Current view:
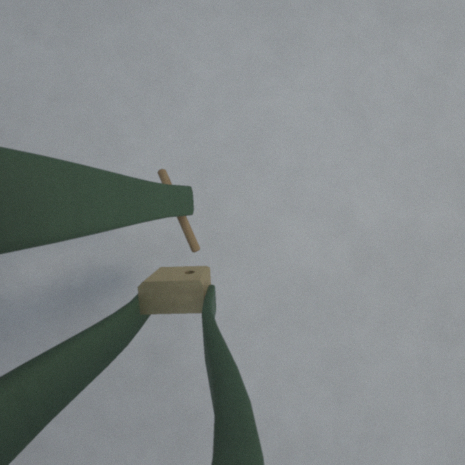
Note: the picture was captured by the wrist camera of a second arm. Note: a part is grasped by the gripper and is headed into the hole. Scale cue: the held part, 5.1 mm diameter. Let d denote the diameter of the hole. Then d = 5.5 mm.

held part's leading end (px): [196, 251]
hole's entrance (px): [189, 272]
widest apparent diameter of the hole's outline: 10 px
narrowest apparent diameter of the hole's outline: 3 px
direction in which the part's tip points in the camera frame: [0.42, 0.90, -0.12]
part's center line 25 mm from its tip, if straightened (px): [193, 205]
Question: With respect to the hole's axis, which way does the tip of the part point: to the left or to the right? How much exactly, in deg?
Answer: right, 19°
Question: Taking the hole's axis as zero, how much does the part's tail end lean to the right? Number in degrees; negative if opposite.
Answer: -19
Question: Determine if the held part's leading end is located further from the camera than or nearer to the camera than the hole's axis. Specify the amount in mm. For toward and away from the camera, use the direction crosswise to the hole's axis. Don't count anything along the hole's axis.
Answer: further, 1.2 mm
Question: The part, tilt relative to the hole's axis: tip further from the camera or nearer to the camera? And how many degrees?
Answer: nearer, 20°
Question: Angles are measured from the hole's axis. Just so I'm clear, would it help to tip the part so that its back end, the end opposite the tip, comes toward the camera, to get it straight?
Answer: Yes
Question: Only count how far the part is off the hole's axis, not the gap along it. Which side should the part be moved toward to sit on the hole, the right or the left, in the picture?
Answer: left
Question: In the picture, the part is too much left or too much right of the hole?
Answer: Too much right
